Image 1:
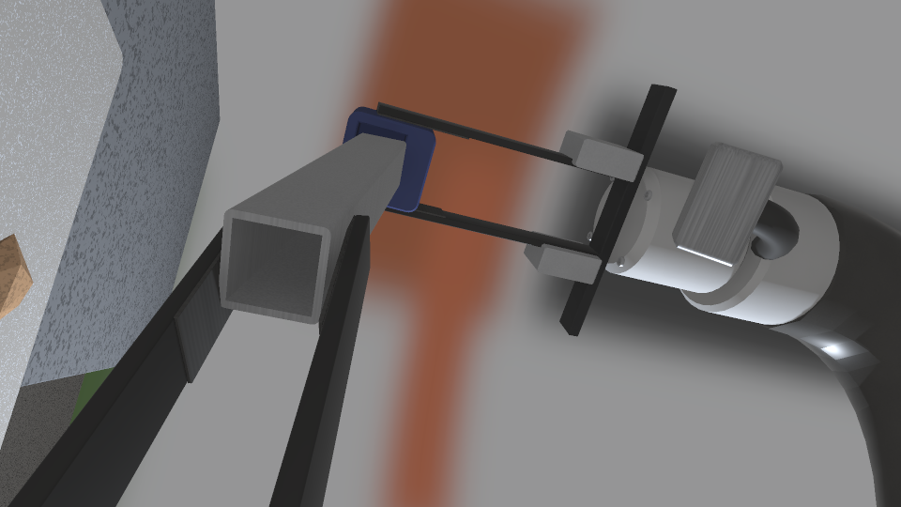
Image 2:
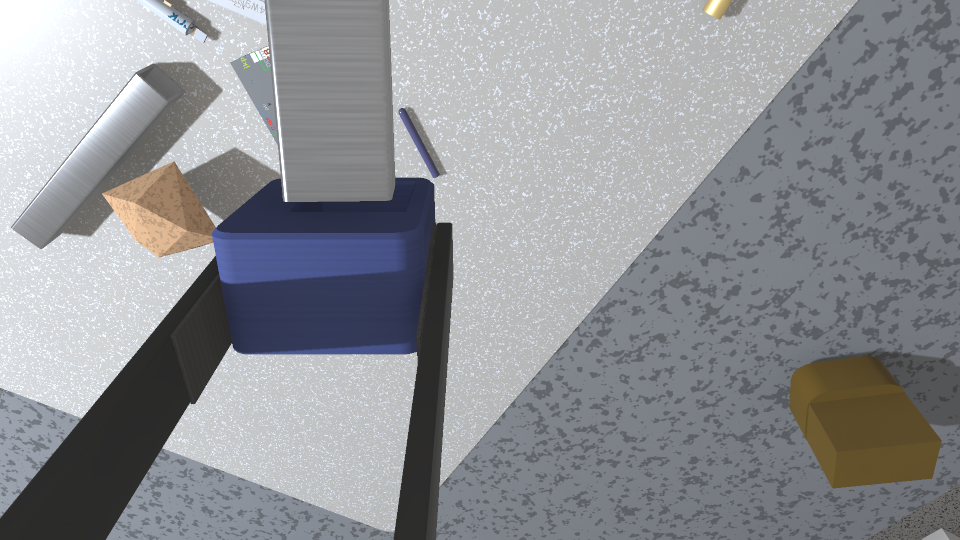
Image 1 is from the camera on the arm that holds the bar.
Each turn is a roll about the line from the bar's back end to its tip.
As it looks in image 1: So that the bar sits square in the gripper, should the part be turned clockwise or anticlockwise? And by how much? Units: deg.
Anticlockwise, 9°

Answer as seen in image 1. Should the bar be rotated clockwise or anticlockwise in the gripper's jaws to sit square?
Anticlockwise

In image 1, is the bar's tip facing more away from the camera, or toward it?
Away

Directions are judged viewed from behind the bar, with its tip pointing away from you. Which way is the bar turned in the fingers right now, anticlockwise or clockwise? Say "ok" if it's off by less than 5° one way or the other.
Clockwise
